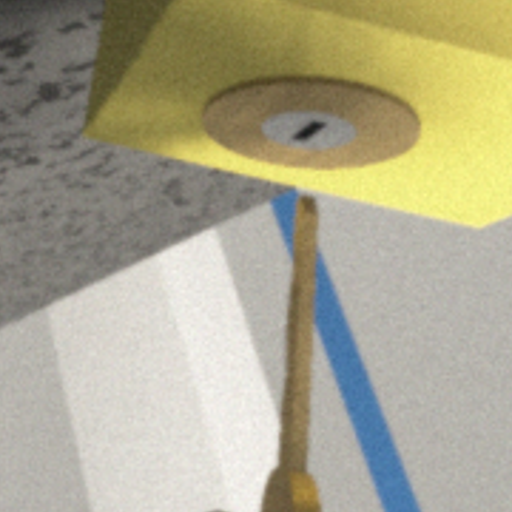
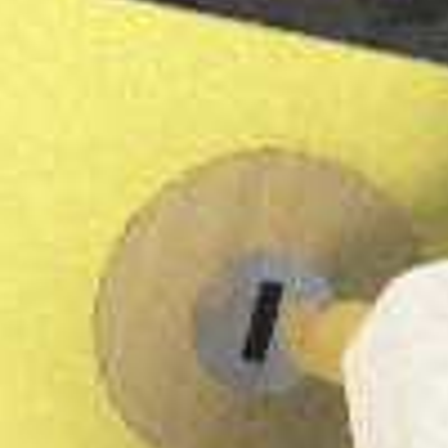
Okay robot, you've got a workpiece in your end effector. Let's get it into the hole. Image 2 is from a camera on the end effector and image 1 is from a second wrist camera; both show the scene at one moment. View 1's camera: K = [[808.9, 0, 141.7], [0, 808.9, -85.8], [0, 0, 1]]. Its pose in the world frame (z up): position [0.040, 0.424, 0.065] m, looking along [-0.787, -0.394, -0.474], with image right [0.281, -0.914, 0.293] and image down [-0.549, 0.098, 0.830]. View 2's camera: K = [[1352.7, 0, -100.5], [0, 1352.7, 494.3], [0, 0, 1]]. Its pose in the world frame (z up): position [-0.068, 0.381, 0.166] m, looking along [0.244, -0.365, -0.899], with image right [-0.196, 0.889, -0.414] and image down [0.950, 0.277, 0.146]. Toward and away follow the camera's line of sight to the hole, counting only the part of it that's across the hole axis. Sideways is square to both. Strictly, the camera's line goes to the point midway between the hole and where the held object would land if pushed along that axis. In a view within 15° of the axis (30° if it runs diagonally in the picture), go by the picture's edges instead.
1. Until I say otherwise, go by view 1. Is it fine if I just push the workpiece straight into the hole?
No. Swing the workpiece's back end 3° to the right, pivoting on its leading end. Turn it 11° clockwise, as seen from its back end. Move the workpiece 1.4 mm nearer to the camera. Then guide it straight in.
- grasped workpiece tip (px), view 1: (305, 197)
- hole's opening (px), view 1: (308, 130)
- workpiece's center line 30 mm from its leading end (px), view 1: (291, 462)
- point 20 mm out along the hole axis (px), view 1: (309, 283)
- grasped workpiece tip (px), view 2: (292, 317)
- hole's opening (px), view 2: (262, 322)
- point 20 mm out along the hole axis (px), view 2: (332, 355)
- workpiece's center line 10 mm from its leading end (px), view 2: (336, 330)
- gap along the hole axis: 8.9 mm
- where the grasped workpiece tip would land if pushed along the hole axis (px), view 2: (264, 305)
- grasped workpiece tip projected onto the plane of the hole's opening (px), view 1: (305, 134)
